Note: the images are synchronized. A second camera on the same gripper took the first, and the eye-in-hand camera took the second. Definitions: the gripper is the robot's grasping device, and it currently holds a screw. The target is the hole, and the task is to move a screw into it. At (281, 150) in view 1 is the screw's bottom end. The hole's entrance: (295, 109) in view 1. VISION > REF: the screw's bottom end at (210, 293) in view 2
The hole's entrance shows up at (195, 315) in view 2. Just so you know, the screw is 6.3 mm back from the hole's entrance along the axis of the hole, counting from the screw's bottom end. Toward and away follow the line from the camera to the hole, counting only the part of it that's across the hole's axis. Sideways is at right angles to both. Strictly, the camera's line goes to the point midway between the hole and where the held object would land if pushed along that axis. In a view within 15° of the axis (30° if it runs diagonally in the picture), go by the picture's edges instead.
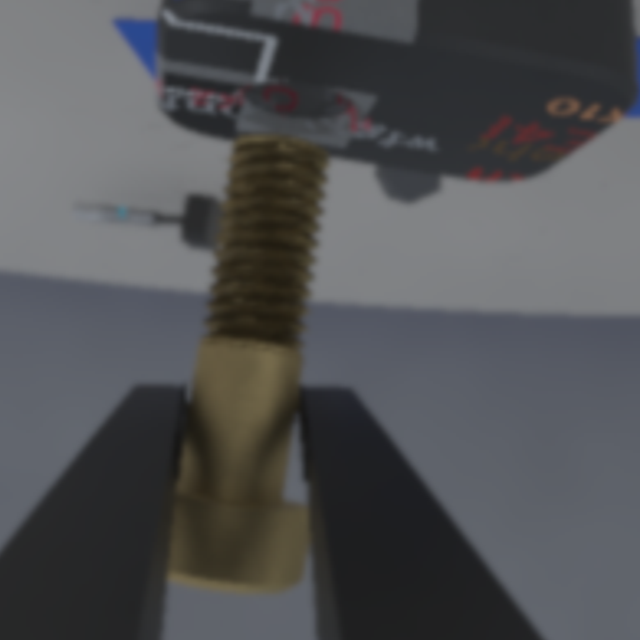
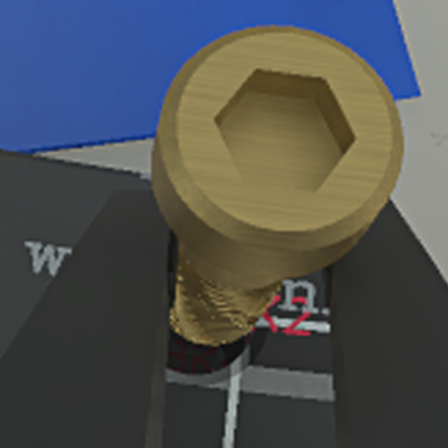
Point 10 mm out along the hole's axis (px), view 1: (287, 170)
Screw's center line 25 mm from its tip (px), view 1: (257, 308)
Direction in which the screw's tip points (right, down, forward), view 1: [0.15, -0.92, 0.35]
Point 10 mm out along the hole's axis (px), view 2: (202, 297)
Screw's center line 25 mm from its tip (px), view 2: (233, 244)
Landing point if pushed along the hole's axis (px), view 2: (205, 304)
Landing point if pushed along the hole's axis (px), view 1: (286, 112)
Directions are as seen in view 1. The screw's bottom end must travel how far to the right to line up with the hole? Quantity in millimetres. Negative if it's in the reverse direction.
1.4
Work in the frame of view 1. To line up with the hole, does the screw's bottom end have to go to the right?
Yes
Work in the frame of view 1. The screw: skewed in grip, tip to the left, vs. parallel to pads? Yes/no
No
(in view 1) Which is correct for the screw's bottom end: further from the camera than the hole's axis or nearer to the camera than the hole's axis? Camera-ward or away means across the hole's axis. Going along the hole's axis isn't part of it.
Further
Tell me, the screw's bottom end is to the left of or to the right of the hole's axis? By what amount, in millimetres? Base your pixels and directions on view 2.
0.8 mm right
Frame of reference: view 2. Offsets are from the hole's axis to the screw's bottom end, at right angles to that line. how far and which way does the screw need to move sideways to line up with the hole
0.8 mm left
